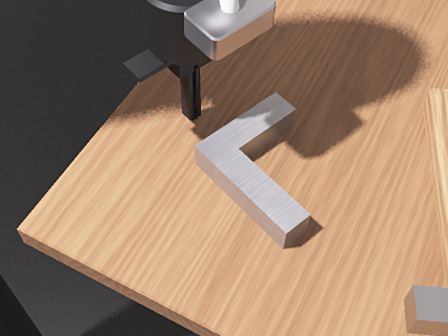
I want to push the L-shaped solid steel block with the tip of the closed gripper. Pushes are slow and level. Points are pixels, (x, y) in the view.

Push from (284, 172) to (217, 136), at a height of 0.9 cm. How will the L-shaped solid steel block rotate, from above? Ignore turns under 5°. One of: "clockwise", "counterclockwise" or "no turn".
counterclockwise
